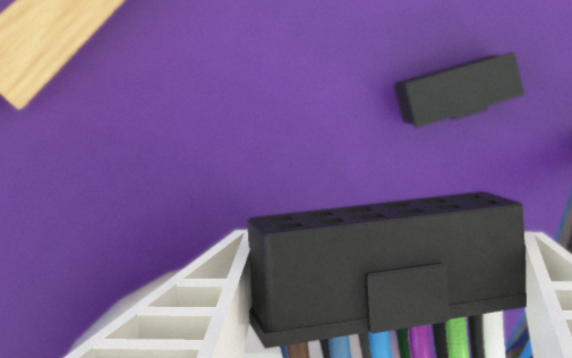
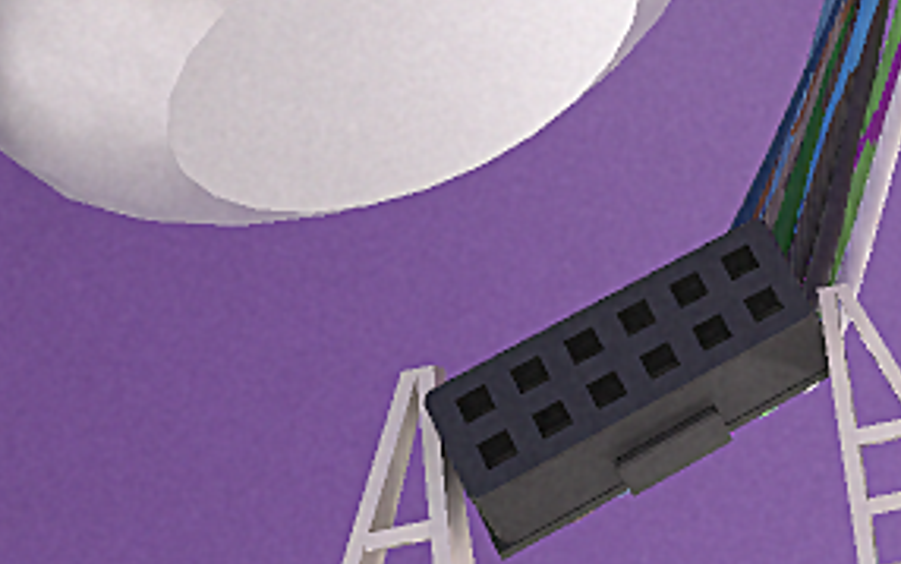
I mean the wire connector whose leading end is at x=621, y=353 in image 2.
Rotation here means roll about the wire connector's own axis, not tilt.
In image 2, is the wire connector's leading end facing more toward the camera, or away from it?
toward
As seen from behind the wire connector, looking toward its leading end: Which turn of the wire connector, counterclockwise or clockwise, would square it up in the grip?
counterclockwise
